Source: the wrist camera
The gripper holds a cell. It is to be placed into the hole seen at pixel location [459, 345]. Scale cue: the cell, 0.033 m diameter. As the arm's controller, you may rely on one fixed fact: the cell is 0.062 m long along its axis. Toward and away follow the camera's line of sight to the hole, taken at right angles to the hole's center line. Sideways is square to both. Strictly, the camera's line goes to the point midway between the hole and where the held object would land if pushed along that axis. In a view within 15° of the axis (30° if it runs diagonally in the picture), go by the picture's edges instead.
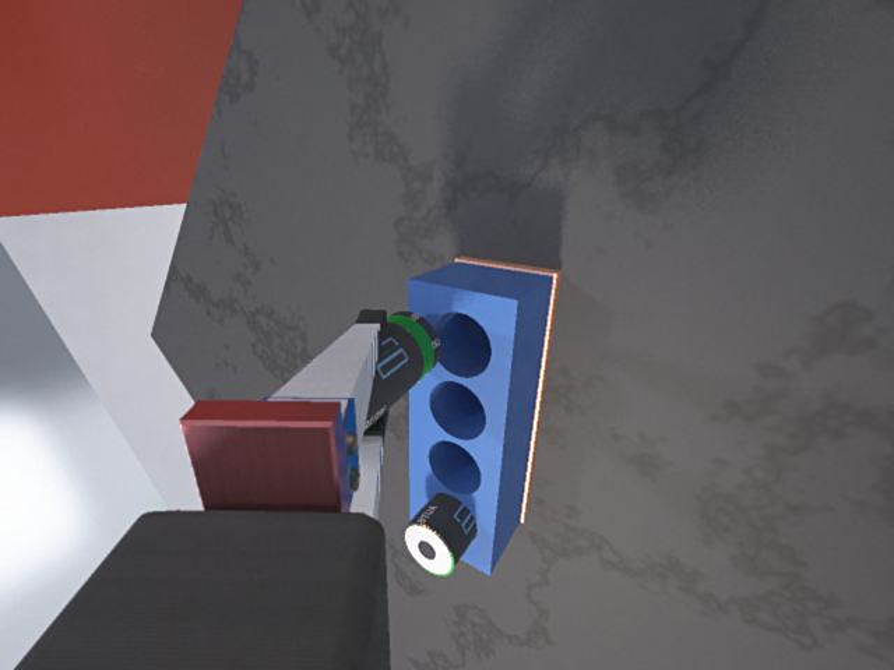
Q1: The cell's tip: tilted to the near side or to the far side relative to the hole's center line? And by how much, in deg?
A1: far side, 5°

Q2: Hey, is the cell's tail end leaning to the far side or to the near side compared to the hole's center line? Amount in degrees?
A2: near side, 5°

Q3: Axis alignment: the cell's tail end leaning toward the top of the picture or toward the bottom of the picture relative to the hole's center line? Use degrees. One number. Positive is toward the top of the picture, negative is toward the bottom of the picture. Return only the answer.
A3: -4

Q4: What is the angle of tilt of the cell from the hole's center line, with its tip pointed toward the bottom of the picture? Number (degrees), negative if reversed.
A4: -4

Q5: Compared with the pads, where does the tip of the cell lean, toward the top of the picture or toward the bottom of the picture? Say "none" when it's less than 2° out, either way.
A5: none

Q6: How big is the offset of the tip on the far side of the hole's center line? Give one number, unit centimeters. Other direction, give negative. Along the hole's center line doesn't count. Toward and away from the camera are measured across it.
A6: 1.5

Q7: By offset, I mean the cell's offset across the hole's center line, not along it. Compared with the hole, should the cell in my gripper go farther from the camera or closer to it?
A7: It should go closer to the camera.
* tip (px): (409, 343)
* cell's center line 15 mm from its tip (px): (393, 355)
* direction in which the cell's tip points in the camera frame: [0.46, -0.33, 0.82]
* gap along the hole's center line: 1.3 cm
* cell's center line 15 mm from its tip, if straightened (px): (390, 354)
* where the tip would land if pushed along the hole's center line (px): (424, 334)
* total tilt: 6°
